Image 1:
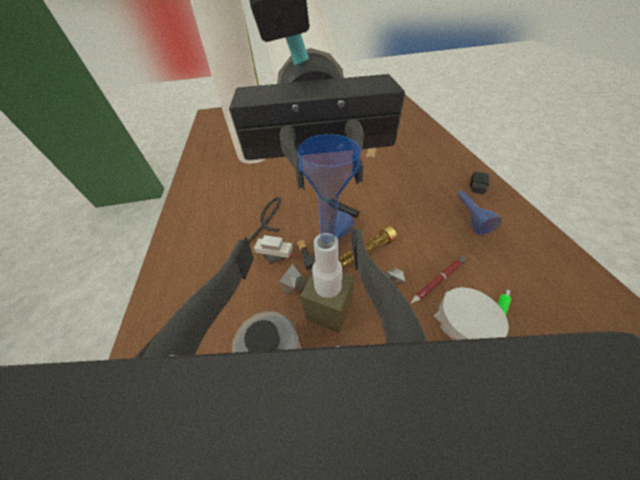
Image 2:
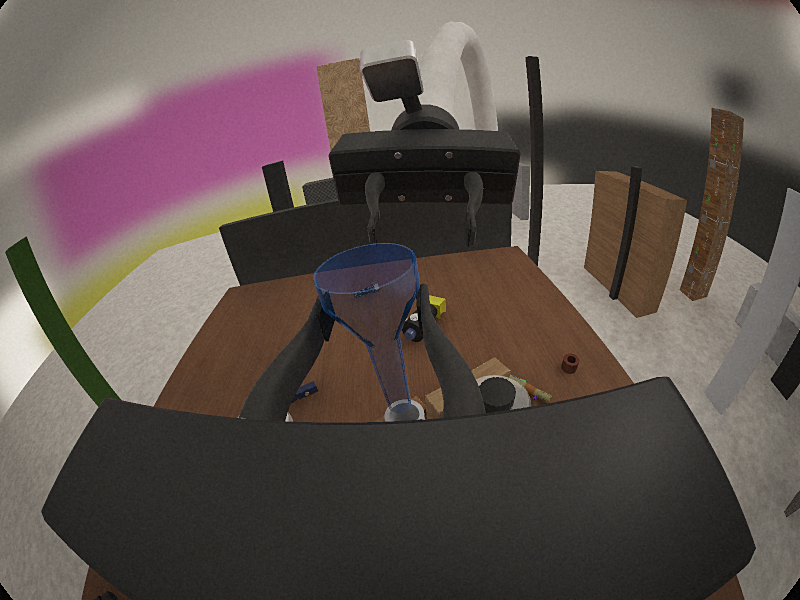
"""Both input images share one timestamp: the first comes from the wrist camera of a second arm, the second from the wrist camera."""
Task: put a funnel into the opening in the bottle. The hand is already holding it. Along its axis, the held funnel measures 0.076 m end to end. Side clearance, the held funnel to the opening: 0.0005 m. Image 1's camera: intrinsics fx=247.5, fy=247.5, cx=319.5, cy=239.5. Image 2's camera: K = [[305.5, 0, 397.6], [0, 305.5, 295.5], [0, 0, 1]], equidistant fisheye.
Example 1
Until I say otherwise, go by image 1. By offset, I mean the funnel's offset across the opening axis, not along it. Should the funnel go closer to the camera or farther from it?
Farther
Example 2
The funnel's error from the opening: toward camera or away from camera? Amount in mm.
Toward camera, 1.7 mm.
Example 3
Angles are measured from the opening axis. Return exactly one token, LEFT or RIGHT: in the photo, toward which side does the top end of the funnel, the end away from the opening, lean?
RIGHT
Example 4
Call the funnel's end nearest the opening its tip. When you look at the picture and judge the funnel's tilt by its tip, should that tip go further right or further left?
The tip should go further right.
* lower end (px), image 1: (327, 237)
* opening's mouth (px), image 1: (325, 241)
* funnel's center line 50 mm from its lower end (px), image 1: (328, 186)
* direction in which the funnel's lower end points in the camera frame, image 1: [0.01, 0.66, 0.75]
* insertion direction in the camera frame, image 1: [0.05, 0.65, 0.75]
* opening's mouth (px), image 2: (404, 414)
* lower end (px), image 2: (399, 403)
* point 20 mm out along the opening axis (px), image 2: (399, 390)
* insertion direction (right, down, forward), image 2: [0.12, 0.84, 0.53]
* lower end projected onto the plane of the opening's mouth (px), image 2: (401, 412)
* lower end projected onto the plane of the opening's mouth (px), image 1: (327, 243)
